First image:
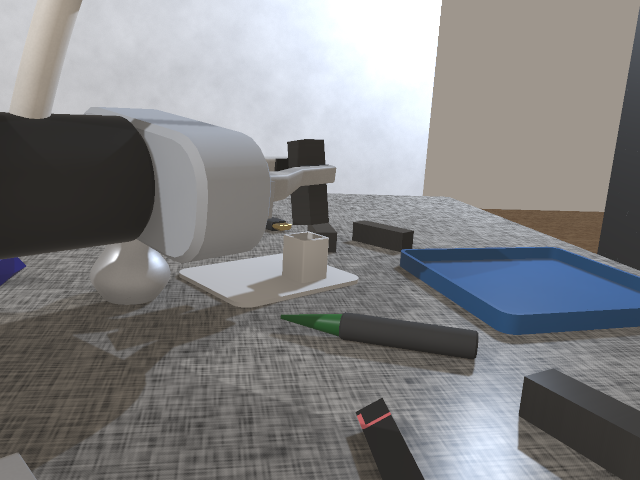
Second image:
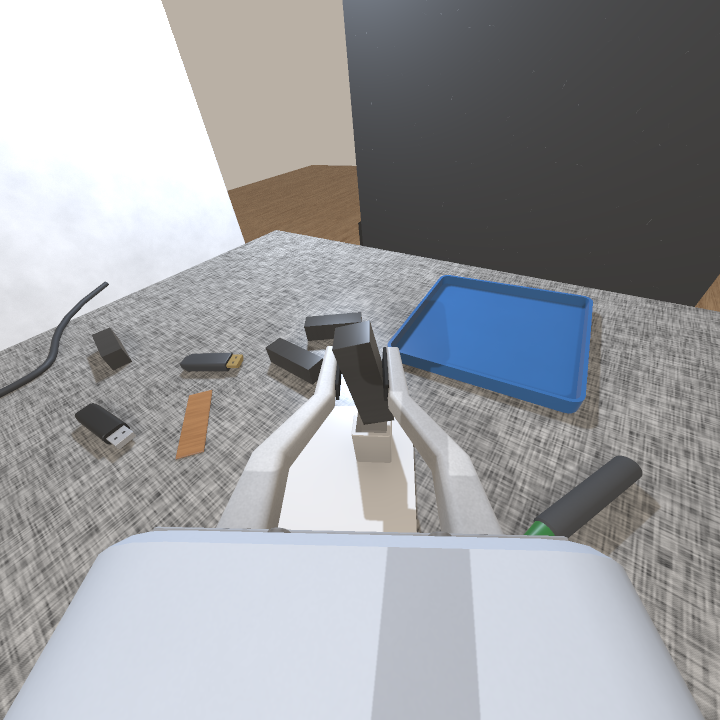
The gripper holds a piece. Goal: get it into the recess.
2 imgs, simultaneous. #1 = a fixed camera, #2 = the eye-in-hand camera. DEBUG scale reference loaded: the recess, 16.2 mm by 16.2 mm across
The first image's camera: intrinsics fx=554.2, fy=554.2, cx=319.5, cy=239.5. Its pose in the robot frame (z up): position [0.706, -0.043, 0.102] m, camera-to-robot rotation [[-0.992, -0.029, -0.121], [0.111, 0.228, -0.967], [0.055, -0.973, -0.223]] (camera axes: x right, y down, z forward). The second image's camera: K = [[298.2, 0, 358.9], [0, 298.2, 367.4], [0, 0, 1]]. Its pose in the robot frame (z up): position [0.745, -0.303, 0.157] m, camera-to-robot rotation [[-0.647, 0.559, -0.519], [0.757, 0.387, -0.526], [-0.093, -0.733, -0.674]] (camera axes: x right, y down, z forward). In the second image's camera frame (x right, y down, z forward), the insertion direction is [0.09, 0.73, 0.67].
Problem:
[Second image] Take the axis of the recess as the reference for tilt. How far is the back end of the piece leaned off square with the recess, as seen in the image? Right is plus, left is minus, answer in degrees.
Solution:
-9.9°
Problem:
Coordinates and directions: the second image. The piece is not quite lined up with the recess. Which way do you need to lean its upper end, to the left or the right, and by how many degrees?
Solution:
To the right, 9.9°
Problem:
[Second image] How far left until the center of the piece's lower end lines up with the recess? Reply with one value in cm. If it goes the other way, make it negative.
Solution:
0.39
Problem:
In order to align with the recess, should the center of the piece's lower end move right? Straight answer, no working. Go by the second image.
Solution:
No
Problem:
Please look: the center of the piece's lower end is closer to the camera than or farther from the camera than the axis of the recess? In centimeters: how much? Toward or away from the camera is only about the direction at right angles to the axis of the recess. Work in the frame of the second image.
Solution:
0.08 cm closer
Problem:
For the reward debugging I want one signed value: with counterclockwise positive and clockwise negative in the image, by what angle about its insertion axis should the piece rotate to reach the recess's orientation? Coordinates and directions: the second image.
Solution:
-4.4°
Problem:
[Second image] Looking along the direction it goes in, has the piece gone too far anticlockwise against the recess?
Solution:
Yes
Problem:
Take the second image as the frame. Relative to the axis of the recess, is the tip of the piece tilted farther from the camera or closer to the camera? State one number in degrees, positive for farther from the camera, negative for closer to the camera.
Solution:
-1.2
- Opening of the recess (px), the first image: (306, 236)
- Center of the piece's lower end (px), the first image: (310, 223)
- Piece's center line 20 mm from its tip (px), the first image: (308, 190)
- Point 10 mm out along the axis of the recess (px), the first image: (307, 219)
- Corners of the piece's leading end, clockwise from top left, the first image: (292, 225), (310, 222), (329, 222), (310, 225)
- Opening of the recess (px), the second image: (371, 419)
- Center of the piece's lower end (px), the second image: (378, 410)
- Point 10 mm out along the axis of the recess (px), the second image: (370, 408)
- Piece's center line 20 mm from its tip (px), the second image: (369, 384)
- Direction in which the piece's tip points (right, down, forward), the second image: [0.26, 0.72, 0.64]
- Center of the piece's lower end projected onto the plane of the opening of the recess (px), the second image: (379, 420)
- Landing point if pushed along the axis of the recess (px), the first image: (310, 237)
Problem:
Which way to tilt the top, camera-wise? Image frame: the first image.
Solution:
Toward the camera.
